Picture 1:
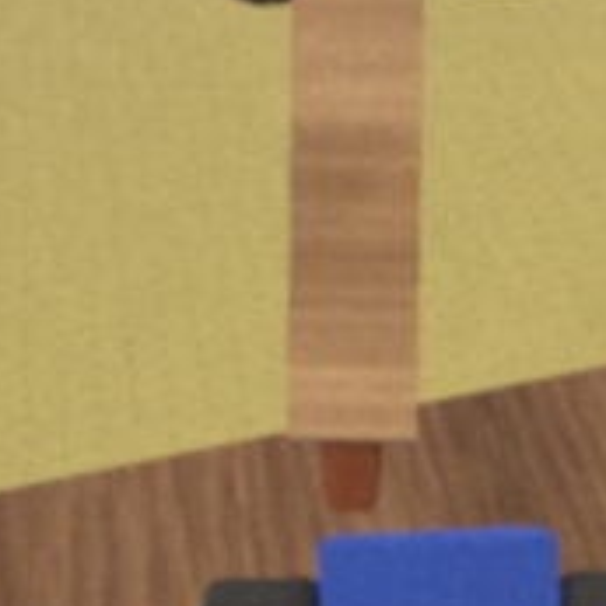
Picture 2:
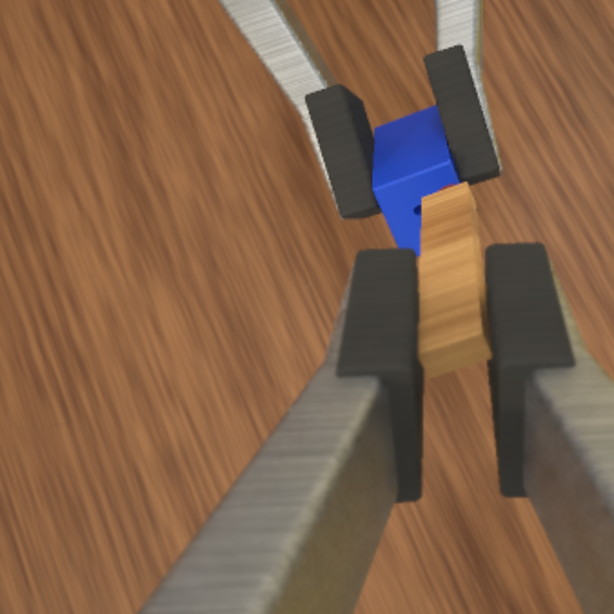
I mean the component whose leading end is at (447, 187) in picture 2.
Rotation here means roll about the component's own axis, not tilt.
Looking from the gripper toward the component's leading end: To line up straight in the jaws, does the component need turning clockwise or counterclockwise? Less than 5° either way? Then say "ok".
clockwise
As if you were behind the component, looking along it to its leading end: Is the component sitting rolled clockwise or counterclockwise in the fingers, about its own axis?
counterclockwise
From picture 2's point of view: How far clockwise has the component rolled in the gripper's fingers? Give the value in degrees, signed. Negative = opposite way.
-18.8
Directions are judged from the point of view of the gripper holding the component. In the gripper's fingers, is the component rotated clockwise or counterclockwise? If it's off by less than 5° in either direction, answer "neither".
counterclockwise
